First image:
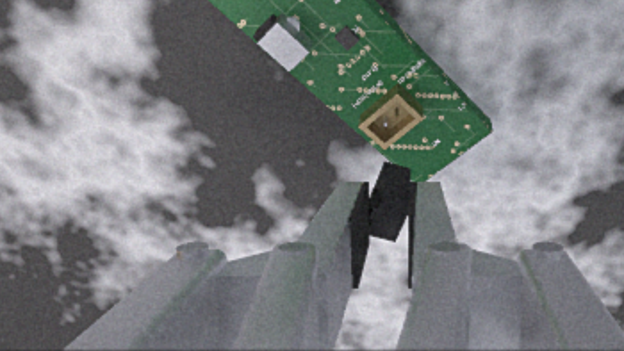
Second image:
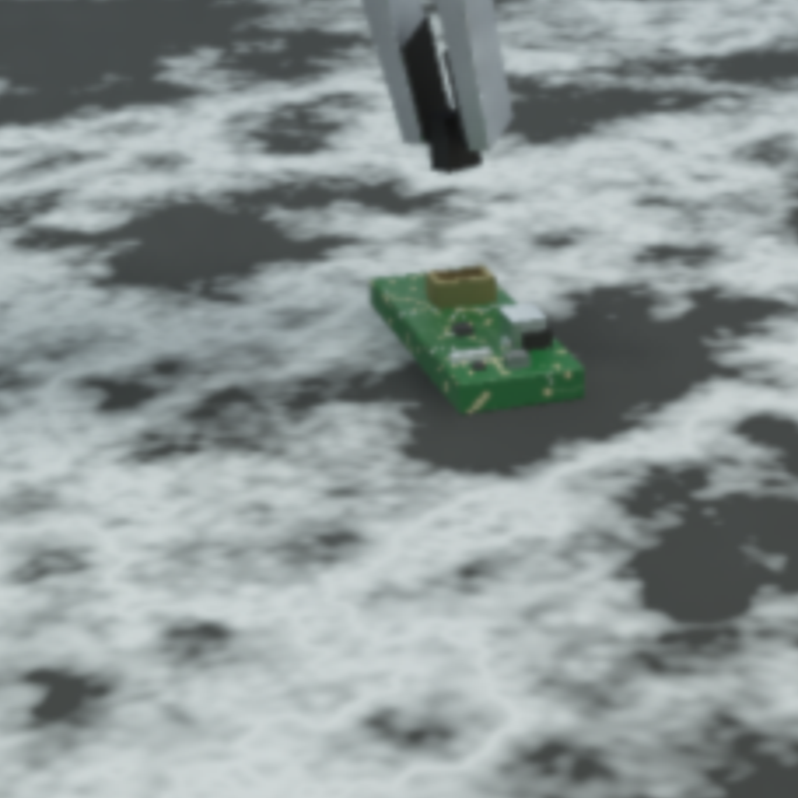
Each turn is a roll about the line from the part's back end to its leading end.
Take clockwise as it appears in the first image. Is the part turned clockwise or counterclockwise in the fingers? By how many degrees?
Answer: 21° clockwise

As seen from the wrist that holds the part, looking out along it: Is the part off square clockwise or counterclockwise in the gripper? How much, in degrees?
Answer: 21° clockwise

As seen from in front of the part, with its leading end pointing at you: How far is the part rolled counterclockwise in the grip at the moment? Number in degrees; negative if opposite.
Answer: +21

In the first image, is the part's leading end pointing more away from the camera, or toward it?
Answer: Away

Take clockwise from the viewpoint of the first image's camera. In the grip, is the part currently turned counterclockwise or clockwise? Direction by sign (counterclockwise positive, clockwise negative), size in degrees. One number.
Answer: -21
